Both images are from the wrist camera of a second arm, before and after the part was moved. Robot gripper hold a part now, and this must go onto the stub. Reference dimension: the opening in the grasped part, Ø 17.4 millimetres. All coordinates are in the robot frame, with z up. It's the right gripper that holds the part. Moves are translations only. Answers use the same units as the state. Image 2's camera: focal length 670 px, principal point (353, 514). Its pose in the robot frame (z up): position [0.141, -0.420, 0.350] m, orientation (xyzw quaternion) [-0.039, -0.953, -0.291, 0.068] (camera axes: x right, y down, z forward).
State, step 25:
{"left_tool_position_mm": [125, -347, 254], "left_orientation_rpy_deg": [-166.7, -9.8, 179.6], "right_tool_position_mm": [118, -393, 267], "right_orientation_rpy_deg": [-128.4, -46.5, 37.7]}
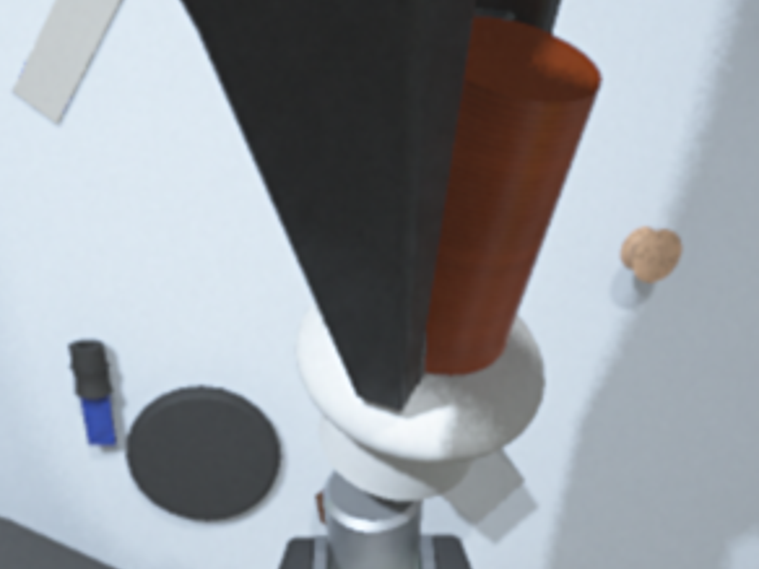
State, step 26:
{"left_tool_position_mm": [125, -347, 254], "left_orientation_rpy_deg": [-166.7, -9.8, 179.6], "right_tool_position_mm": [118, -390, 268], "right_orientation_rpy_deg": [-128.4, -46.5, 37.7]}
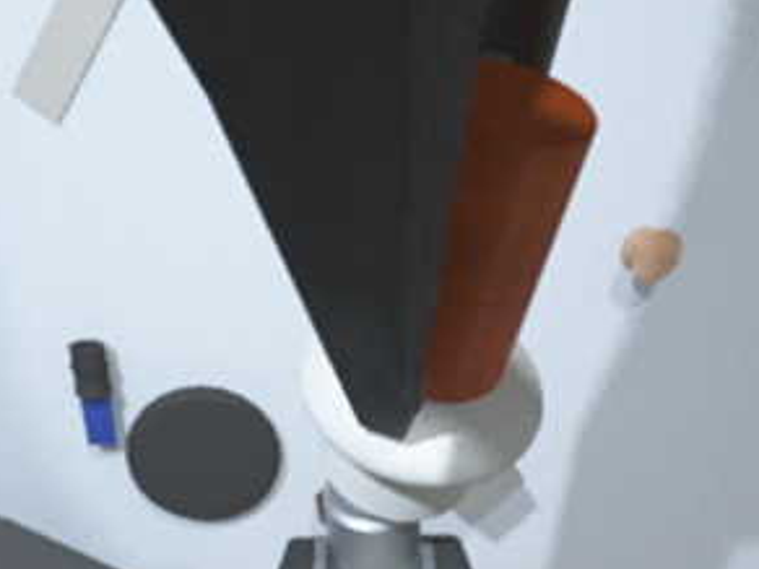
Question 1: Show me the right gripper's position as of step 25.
[118, -393, 267]

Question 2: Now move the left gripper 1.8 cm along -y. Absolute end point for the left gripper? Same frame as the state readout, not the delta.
[125, -365, 254]

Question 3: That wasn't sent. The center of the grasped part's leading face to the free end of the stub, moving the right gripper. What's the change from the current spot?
[3, 7, -4]
